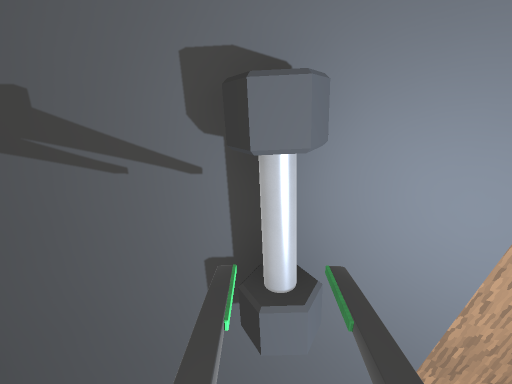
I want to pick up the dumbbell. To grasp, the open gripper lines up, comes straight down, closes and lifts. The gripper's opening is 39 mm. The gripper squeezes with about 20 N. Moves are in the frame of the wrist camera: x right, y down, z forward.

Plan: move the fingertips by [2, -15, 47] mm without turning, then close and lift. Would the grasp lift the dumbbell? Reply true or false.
false

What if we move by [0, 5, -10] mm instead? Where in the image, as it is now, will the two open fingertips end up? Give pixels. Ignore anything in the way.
[234, 288] and [331, 289]

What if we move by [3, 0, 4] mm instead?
[243, 266] and [329, 267]
